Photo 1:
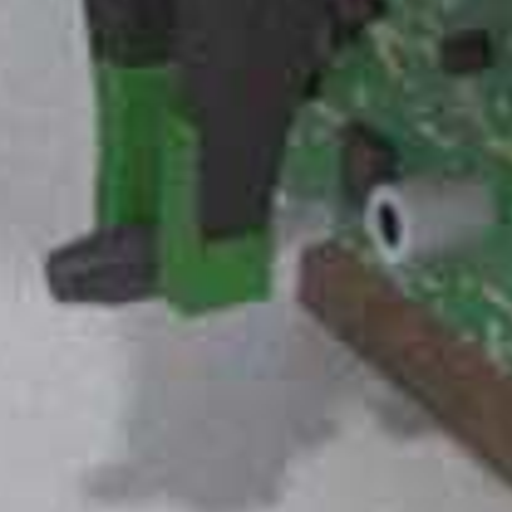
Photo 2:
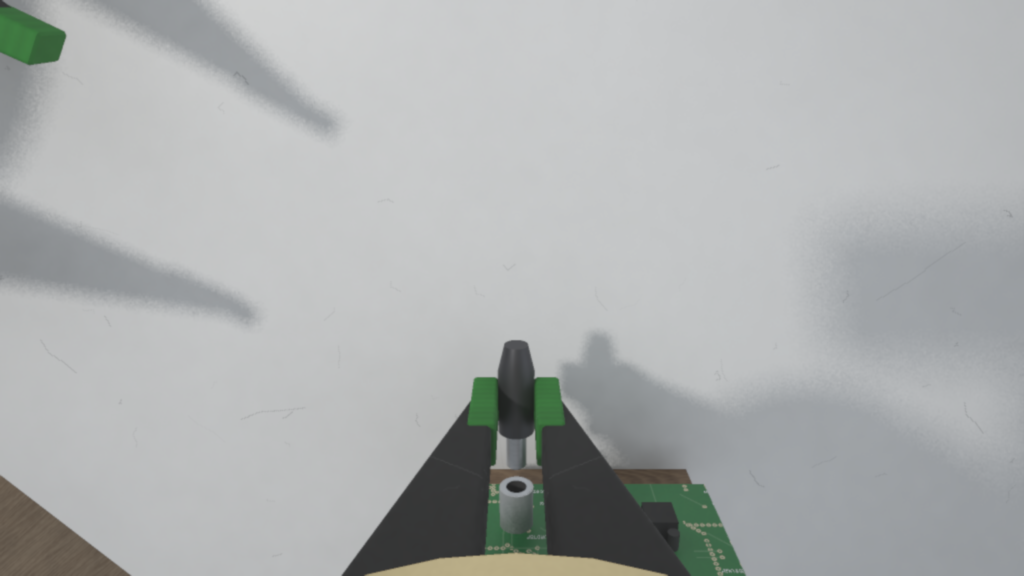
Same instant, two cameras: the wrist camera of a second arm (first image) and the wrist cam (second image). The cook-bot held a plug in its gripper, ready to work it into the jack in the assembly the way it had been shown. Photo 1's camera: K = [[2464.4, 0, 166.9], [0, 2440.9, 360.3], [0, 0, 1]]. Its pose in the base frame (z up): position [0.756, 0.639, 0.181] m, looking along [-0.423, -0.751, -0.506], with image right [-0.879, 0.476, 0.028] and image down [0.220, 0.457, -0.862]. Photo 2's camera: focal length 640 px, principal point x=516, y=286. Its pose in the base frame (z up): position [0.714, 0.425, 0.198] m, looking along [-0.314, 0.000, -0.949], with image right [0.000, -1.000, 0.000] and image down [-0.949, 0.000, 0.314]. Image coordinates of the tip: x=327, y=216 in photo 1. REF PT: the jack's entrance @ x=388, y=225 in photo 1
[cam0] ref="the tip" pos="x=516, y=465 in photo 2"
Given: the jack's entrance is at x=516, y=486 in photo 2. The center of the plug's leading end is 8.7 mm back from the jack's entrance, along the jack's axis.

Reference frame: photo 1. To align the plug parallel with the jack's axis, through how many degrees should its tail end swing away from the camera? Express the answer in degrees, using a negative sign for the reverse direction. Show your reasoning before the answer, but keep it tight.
If it were straight, the plug would be seen about 61° from end-on
It's seen about 61° from end-on
Its tail end leans 61 - 61 = 0°
=> 0
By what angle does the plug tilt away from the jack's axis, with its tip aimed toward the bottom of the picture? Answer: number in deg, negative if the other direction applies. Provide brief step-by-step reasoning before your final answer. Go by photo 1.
Tip at x=327, y=216
30 mm back along its center line: x=98, y=268
If it were straight, that would be at x=98, y=268
The difference has a component of 0.0 px toward the bottom of the picture
At about 8.91 px/mm, that's 0.0 / 8.91 = 0.0 mm
Its tail end leans asin(0.0 / 30) = 0° that way
=> 0
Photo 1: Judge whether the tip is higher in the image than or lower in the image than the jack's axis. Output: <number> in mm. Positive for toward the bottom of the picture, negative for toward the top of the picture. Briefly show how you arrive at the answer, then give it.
Tip at x=327, y=216, jack at x=388, y=225
Gap along the axis ≈ 8.7 mm
Pushed straight in, it lands at x=390, y=202
Its miss has a component of 21.7 px toward the top of the picture
Scale that way ≈ 8.39 px/mm
Offset = 21.7 / 8.39 = 2.6 mm
=> -2.6
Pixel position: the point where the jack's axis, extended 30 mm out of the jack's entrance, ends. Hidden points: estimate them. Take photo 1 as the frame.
x=166, y=276
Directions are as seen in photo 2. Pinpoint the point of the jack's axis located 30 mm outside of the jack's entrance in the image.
x=516, y=389
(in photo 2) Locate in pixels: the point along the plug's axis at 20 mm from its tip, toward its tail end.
x=516, y=399
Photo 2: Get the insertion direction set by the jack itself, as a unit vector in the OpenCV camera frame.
[0.00, 0.95, 0.31]
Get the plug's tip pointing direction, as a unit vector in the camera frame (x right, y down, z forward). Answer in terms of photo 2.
[0.00, 0.95, 0.31]
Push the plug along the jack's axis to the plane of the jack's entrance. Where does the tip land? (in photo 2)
x=516, y=493
